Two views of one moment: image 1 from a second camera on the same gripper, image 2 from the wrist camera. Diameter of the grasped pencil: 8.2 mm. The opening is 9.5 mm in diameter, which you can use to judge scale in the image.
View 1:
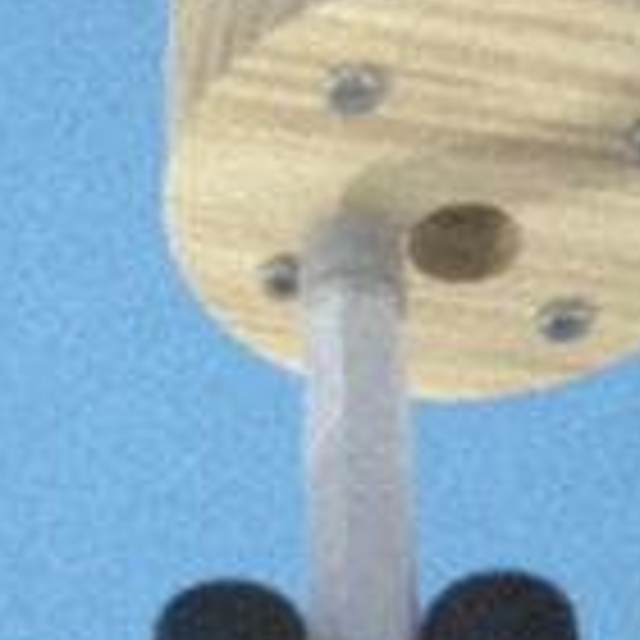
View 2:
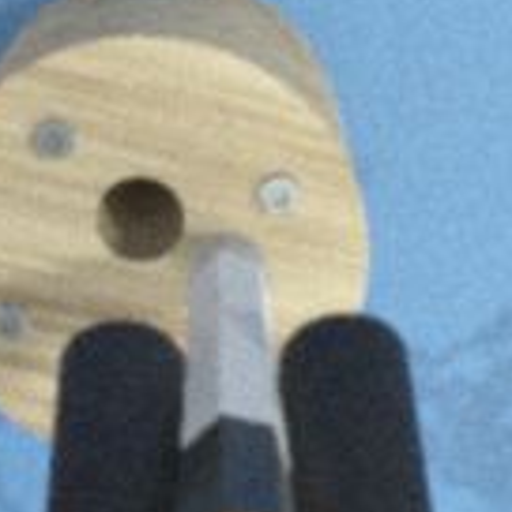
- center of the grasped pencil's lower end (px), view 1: (351,236)
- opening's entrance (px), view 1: (464,244)
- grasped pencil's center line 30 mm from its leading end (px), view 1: (362,555)
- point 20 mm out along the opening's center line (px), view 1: (482,437)
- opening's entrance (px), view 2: (140,219)
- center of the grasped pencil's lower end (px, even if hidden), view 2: (229,266)
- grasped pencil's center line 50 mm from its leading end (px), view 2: (234,433)
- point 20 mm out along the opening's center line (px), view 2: (130,277)
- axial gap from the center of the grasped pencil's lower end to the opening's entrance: 0.29 cm
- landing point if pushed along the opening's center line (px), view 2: (229,258)
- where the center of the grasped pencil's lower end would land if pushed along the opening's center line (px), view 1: (349,209)

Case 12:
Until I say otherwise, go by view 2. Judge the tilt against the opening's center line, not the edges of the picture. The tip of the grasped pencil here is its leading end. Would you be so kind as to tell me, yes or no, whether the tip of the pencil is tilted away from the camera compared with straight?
Yes

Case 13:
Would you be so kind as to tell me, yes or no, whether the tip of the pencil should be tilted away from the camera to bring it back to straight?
No

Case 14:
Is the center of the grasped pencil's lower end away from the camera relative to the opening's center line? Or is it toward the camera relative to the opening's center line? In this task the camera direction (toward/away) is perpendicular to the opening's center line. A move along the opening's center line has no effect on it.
away

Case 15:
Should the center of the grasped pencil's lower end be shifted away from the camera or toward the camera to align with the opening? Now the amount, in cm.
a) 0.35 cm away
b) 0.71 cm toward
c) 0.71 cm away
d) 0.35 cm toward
d

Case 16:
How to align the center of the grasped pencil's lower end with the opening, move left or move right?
left

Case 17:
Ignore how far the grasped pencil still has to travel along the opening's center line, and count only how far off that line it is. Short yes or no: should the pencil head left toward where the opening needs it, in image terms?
Yes

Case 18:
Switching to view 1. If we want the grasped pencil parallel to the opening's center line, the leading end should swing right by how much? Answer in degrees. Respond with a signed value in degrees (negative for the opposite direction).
-1
